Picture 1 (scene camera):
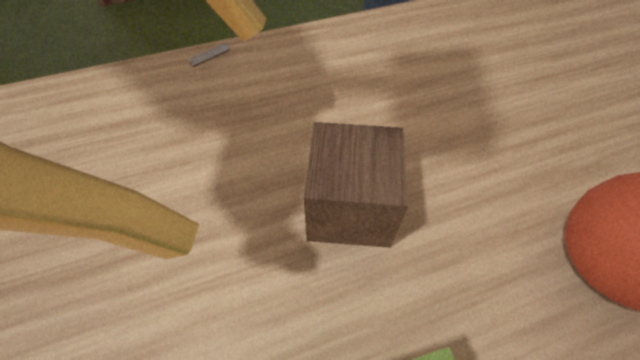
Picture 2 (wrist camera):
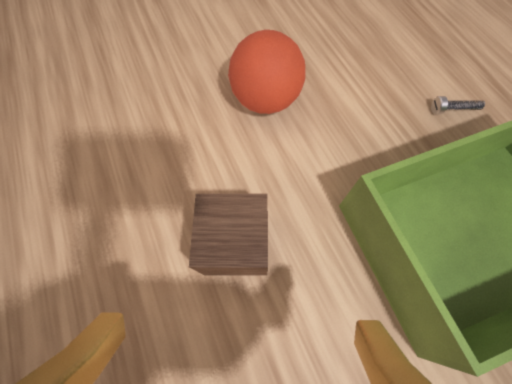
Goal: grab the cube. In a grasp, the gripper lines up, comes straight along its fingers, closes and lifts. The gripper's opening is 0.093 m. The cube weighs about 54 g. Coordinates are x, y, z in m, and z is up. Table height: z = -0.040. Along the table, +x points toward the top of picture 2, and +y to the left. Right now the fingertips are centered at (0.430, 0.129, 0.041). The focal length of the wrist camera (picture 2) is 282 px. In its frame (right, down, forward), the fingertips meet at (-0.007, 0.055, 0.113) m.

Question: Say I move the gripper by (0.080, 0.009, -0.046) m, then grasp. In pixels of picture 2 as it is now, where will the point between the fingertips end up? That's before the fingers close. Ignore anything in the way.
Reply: (233, 190)

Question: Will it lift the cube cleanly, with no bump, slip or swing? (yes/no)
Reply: yes
